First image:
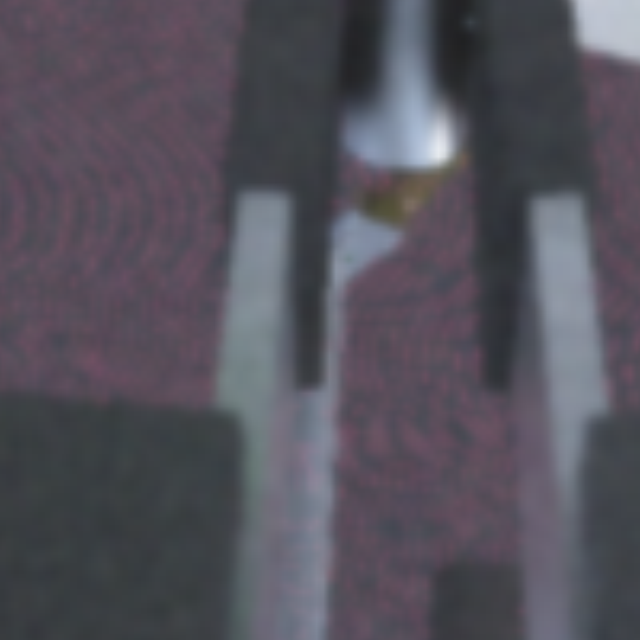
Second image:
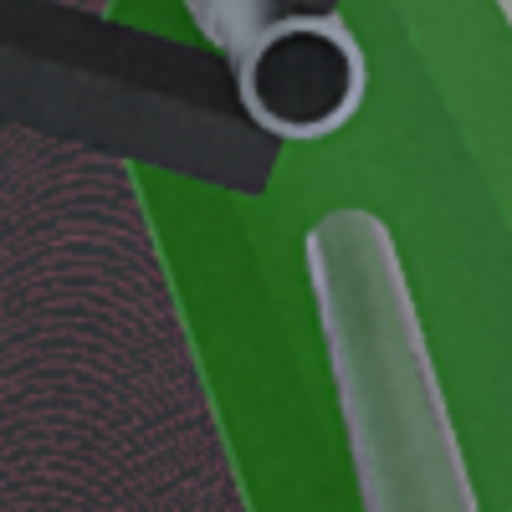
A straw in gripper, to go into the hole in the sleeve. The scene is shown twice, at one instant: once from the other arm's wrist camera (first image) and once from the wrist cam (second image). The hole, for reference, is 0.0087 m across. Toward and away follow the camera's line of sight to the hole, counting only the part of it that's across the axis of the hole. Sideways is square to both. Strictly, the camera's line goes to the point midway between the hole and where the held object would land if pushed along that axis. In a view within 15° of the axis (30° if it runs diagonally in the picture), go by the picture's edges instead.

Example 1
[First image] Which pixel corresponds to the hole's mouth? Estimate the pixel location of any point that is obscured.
[403, 128]

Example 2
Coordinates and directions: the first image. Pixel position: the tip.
[311, 234]

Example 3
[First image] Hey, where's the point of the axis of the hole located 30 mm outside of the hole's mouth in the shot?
[396, 350]

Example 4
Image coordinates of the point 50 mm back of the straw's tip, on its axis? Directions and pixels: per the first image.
[299, 536]

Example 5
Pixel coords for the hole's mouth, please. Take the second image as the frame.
[302, 77]

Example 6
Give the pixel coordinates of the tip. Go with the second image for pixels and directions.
[348, 249]

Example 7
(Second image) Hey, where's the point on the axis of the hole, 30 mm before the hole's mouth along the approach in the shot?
[355, 185]

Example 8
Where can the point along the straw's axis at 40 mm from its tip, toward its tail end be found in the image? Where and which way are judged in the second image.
[407, 463]

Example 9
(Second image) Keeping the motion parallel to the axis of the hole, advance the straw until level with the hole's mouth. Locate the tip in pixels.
[317, 180]

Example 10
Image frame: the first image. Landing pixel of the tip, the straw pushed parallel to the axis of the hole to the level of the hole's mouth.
[309, 94]

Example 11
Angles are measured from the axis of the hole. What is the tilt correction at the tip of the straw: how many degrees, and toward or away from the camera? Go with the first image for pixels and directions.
2° toward the camera

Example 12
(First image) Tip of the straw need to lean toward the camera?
Yes

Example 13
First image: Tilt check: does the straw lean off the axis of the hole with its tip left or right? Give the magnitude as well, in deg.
right, 2°

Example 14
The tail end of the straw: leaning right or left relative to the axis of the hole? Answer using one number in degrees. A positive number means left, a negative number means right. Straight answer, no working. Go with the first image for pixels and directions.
+2

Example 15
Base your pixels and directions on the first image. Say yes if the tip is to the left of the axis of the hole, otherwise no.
yes

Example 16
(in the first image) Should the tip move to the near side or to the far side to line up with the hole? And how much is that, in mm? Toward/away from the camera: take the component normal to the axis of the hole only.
near side, 5 mm

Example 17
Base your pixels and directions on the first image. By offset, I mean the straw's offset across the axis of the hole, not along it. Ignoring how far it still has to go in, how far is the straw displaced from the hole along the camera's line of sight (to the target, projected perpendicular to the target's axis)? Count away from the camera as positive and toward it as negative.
+5 mm
